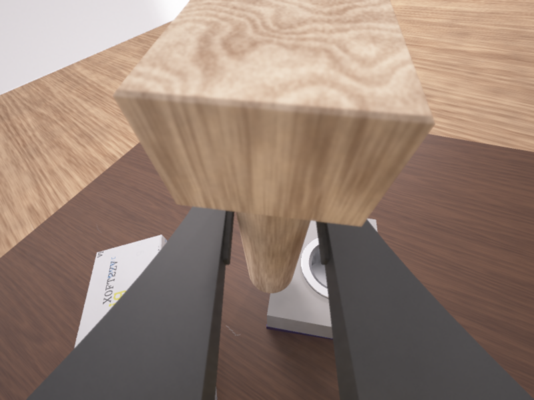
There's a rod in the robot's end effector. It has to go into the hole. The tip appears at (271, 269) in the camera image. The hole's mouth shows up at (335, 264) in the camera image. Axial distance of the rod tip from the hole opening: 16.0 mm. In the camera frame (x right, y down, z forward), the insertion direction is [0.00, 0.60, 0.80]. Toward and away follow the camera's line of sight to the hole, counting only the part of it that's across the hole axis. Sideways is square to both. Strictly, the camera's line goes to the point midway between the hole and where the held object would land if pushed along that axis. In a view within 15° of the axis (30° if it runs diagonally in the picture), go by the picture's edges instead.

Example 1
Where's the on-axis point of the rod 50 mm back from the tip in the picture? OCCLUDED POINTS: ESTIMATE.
(273, 226)
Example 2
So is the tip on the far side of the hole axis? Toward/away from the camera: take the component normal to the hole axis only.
no
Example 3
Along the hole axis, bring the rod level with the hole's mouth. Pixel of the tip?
(270, 280)
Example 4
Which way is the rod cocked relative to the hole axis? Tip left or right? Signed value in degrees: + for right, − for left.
-1
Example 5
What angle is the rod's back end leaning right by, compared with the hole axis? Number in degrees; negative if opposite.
1
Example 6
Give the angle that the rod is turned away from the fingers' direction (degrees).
90°
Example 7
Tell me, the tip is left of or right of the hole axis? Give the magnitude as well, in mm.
left, 32 mm
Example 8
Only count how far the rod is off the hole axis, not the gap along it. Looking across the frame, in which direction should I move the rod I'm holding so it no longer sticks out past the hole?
To the right.
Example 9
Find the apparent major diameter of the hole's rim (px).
49 px
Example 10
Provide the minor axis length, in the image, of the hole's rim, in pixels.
41 px
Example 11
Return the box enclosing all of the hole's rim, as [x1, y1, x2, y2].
[312, 244, 358, 288]
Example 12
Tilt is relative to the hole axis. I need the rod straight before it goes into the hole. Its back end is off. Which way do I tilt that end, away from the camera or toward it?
Away from the camera.
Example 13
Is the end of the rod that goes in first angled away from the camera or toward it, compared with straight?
away
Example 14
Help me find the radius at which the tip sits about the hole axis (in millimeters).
40 mm
